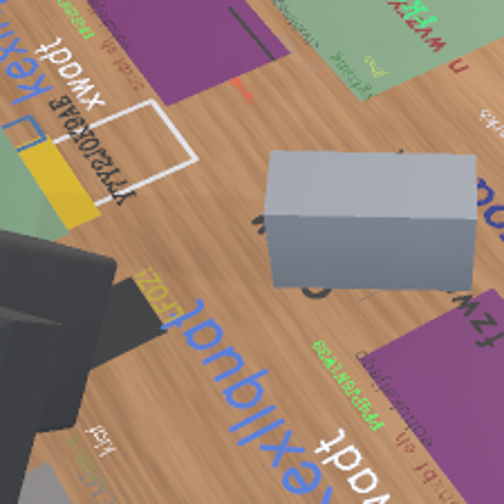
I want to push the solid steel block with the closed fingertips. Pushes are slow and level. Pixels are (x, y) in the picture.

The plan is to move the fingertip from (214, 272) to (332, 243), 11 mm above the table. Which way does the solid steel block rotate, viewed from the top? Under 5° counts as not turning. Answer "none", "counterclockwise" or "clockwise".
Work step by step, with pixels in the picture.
In the picture, it goes mostly right.
The center of mass is at (372, 222). Projected to the push's height, it's at (373, 234).
The push's line passes through the center of mass.
Pushing right, through the center of mass, slides it with almost no turn.
Answer: none
